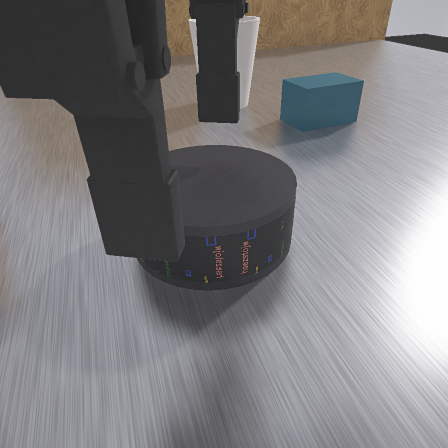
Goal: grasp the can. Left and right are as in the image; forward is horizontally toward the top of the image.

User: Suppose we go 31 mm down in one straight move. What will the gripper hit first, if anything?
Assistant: The can
